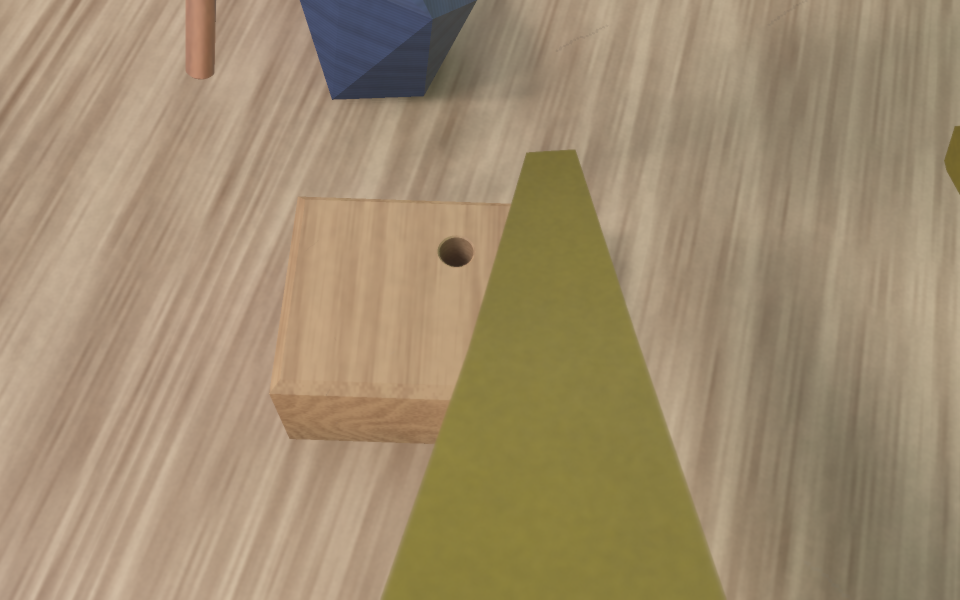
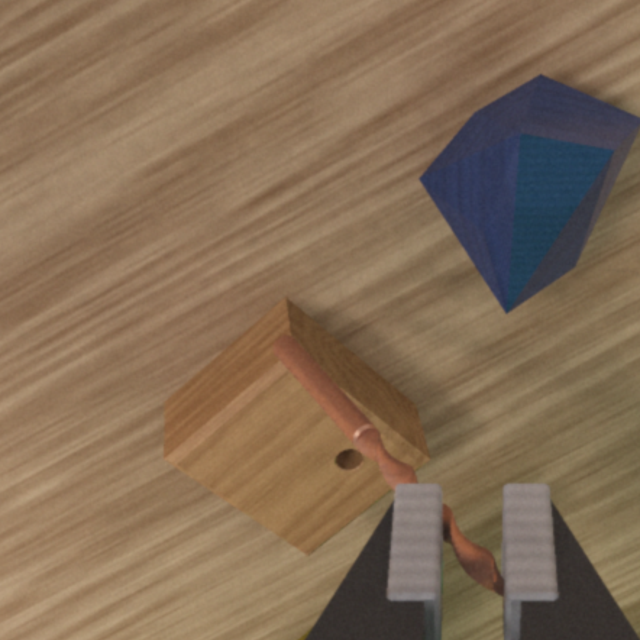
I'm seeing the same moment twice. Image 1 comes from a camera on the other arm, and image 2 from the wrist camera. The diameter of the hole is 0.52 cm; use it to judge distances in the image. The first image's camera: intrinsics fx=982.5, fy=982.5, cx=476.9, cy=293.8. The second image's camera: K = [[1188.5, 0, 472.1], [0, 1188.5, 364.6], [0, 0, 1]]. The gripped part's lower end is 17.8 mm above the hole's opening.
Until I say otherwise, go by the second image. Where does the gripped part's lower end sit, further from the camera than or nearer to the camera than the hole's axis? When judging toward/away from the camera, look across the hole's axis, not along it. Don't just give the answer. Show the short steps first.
The second image: leading end at (283, 345), hole at (349, 460)
The first image: leading end at (200, 73), hole at (456, 251)
Let g be the gap along the axis, d the offset away from the second image's camera, and s the offset to the right in the second image
s ≈ -8.1 mm
In the second image it looks -19.9 mm out along the axis: 0.64 g + 0.77 d + 0.02 s = -19.9
In the first image it looks 26.1 mm out along the axis: 0.52 g - 0.55 d + 0.66 s = 26.1
Solving: g = 17.8 mm, d = -40.4 mm
Final answer: nearer
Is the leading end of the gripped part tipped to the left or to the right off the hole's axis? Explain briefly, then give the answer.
Leading end at (283, 345)
50 mm back along its center line: (440, 519)
If it were straight, that would be at (311, 565)
The difference has a component of 134.7 px to the right
At about 7.91 px/mm, that's 134.7 / 7.91 = 17.0 mm
Its rear end leans asin(17.0 / 50) = 20° that way, so its leading end points to the left
Final answer: left
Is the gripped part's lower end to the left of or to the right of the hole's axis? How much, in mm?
8.1 mm left
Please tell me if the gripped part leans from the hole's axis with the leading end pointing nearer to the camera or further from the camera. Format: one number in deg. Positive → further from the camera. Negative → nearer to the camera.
1
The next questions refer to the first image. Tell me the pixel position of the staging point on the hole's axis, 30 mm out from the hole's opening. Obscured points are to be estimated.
(454, 125)
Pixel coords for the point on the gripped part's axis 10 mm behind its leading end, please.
(200, 10)
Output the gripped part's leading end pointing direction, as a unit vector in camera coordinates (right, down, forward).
[-0.20, 0.69, 0.69]
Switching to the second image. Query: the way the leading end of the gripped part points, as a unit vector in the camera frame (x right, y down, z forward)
[-0.52, -0.46, 0.72]
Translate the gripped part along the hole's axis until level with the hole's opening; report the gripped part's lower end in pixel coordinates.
(276, 287)
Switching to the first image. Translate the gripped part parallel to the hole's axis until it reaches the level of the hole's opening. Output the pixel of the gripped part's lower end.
(226, 148)
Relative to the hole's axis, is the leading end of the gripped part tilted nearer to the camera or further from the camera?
nearer
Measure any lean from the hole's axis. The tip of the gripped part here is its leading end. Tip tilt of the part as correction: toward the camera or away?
As correction, the tip should be tilted 14° away from the camera.
